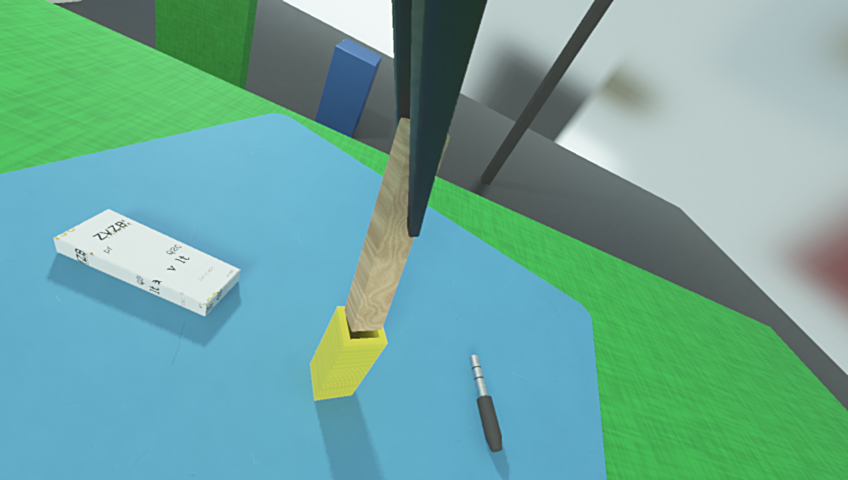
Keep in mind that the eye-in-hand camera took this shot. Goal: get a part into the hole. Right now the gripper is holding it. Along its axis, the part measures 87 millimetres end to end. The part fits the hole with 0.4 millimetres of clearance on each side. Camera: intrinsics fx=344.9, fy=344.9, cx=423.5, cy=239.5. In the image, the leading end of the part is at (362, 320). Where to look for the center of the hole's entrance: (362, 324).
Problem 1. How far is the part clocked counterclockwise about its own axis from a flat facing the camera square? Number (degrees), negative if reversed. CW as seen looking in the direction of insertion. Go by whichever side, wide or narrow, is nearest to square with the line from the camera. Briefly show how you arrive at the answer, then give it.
Across its bottom, its midline runs from (347, 321) to (376, 319)
Square to the camera, that would run from (347, 316) to (377, 324)
So it's rolled about 28° counterclockwise
Final answer: 28
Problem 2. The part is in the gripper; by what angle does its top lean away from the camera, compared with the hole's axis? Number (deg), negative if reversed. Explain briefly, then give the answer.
If it were straight, the part would be seen about 39° from end-on
It's seen about 51° from end-on
Its top leans 51 - 39 = 12° away from the camera, so its bottom points toward the camera
Final answer: 12
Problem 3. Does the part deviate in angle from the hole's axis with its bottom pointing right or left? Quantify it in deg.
10° right
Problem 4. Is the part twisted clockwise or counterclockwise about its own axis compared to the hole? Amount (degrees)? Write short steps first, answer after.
Across its bottom, its midline runs from (347, 321) to (376, 319)
Matched to the hole, that would run from (347, 321) to (376, 319)
So it's rolled about 0°
Final answer: 0°
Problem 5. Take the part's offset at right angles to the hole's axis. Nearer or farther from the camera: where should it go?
farther
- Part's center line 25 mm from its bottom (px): (377, 273)
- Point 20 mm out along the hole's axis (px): (377, 298)
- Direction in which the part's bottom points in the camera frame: [-0.32, 0.86, 0.39]
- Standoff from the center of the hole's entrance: 8.9 mm
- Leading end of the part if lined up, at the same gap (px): (368, 313)
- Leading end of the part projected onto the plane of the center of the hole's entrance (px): (356, 331)
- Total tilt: 15°
